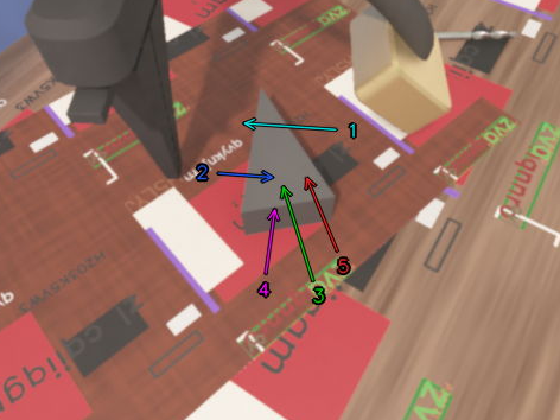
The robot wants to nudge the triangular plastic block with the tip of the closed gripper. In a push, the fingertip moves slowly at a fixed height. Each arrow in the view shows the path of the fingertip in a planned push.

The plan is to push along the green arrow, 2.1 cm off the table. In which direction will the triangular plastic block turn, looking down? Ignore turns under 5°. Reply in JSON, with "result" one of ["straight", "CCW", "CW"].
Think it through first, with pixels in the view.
The push goes from (312, 280) to (283, 187).
In the view, it goes mostly up.
The center of mass is at (278, 174). Projected to the push's height, it's at (278, 167).
The push's line passes through the center of mass.
Pushing up, through the center of mass, slides it with almost no turn.
Answer: {"result": "straight"}
